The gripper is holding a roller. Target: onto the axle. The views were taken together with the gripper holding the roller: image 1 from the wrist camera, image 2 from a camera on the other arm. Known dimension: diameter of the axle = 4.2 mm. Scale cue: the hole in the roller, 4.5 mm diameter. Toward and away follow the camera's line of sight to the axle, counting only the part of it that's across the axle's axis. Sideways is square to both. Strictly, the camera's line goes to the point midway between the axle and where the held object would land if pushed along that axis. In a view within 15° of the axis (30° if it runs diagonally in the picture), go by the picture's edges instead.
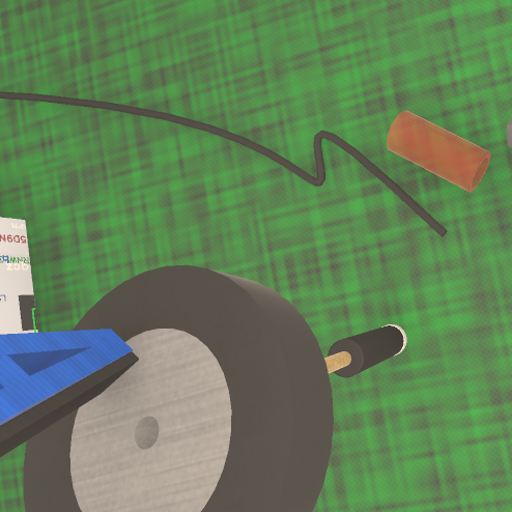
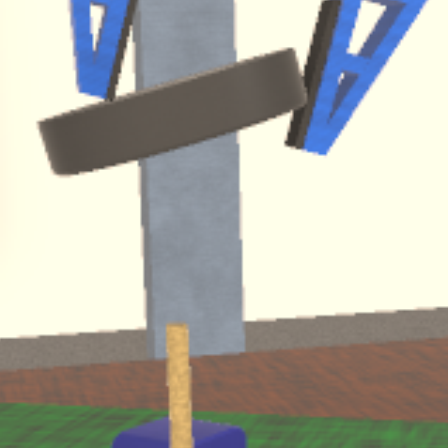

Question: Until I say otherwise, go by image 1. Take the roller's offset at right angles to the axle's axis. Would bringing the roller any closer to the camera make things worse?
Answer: Yes
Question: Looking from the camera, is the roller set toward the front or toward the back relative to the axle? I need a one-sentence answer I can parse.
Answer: It is set toward the front.
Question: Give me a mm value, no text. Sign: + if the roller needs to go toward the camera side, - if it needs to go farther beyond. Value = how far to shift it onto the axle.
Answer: -2.2
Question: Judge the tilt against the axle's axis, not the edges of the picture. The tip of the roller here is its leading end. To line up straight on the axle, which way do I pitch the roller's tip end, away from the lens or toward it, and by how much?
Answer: Away from the lens, 3.3°
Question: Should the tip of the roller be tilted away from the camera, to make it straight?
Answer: Yes
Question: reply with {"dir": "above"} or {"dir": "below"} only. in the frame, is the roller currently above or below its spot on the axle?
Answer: {"dir": "below"}
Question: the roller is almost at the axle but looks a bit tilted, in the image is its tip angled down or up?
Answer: its tip is angled down.
